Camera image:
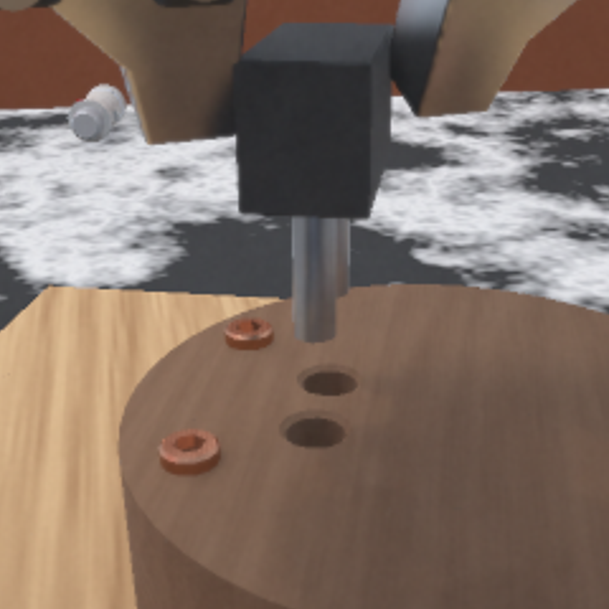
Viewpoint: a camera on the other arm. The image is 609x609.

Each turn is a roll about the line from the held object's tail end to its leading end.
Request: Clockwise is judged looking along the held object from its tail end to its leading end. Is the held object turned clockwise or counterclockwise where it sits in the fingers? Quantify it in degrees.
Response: Clockwise, 30°
